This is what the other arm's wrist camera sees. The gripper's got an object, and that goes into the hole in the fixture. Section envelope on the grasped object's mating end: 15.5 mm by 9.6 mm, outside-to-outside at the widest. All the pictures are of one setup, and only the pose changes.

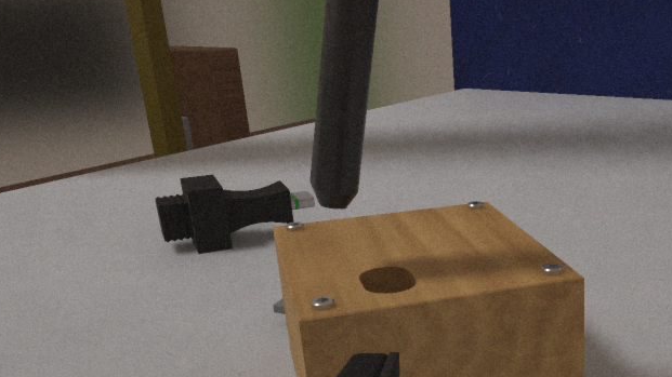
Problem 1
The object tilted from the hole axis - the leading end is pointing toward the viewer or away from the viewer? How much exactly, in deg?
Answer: 2° toward
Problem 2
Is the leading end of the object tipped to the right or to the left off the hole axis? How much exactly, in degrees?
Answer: 12° left
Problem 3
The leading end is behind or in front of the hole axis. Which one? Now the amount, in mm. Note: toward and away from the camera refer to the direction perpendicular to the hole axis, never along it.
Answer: 6.7 mm behind
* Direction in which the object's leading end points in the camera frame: [-0.16, 0.94, 0.29]

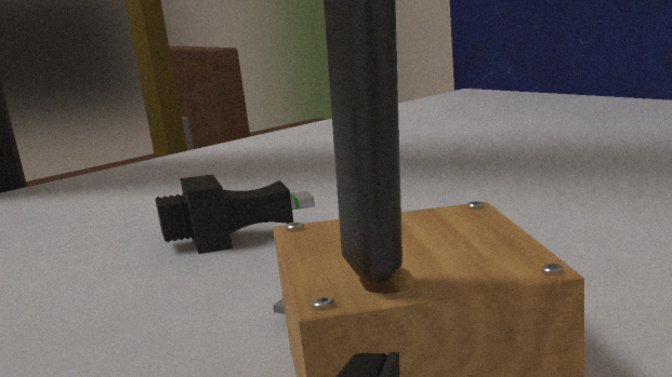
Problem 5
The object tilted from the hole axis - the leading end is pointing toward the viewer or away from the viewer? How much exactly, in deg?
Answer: 10° away
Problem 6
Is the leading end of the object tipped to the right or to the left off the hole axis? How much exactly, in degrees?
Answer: 2° left
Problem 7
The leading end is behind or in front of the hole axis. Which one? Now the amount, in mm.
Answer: 4.9 mm in front
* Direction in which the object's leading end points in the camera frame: [-0.05, 0.86, 0.51]

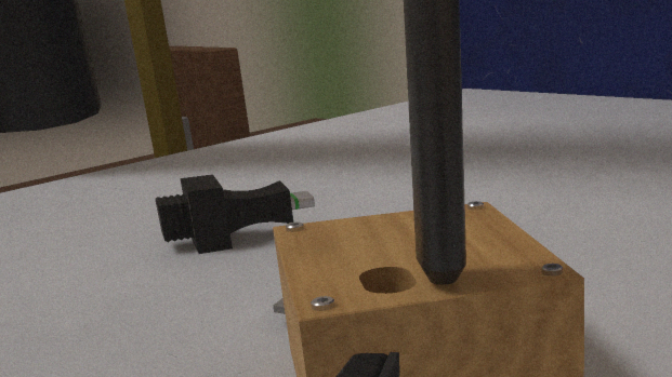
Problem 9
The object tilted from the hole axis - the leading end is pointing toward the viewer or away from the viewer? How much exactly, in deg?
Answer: 1° toward
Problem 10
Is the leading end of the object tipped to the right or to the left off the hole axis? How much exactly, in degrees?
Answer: 1° left
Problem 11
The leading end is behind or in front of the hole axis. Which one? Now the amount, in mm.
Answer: 4.9 mm in front
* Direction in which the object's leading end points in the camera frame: [0.00, 0.94, 0.35]

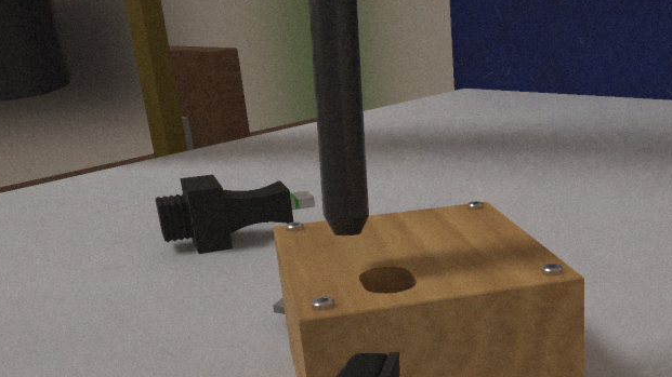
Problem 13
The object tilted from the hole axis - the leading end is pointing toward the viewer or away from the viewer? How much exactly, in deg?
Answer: 10° toward
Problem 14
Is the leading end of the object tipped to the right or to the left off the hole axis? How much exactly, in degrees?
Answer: 2° left
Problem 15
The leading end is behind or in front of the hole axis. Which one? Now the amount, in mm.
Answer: 6.3 mm behind
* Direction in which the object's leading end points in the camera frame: [0.02, 0.98, 0.21]

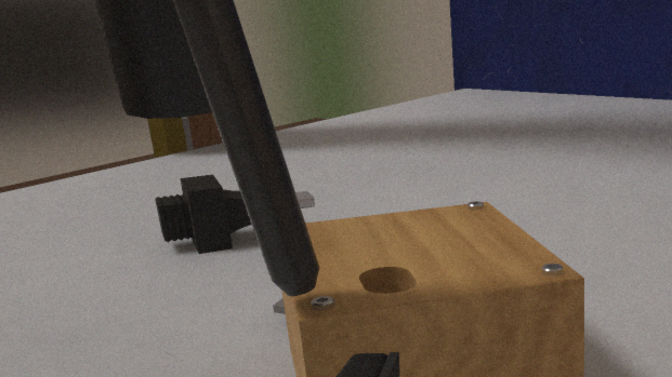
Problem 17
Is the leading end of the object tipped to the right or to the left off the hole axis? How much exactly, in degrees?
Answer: 10° right
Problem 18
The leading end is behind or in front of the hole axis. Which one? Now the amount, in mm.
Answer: 11.4 mm in front
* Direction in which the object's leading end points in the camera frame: [0.20, 0.90, 0.37]

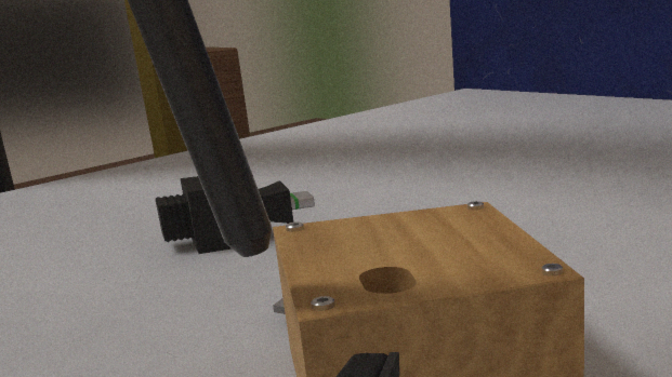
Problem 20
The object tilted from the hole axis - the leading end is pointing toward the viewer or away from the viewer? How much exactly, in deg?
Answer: 1° away
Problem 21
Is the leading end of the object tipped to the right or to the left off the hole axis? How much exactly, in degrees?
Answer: 11° right
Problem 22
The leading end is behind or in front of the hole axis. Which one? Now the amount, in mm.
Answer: 3.2 mm in front
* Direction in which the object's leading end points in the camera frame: [0.21, 0.88, 0.43]

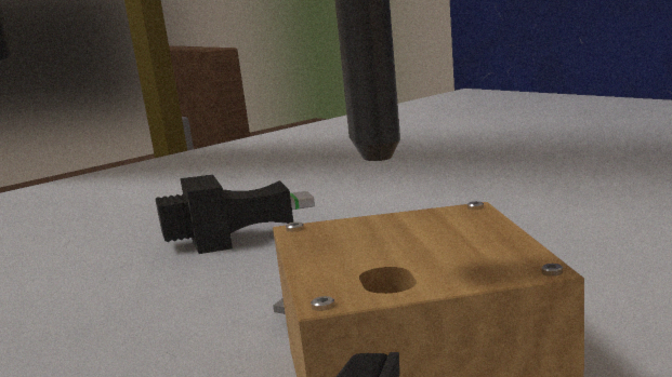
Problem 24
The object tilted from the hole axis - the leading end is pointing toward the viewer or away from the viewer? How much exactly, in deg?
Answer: 0°
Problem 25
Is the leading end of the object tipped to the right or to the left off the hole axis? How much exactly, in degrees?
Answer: 0°
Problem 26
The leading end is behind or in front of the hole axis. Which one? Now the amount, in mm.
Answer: 0.0 mm
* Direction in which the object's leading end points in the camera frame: [0.02, 0.93, 0.37]

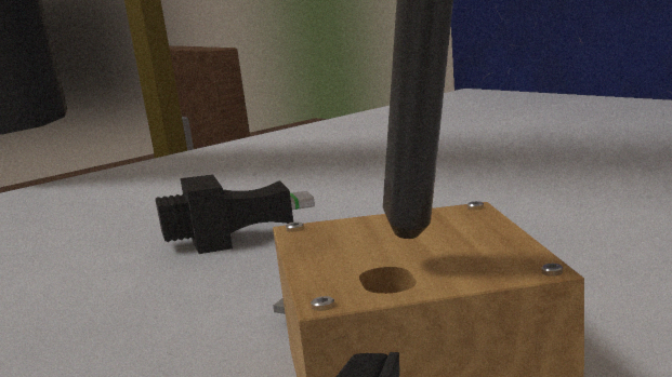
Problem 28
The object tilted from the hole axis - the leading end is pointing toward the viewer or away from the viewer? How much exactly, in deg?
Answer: 11° away
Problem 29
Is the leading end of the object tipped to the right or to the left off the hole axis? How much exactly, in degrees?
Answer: 8° left
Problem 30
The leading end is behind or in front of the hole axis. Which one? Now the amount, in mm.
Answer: 7.9 mm behind
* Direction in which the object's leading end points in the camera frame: [-0.15, 0.85, 0.51]
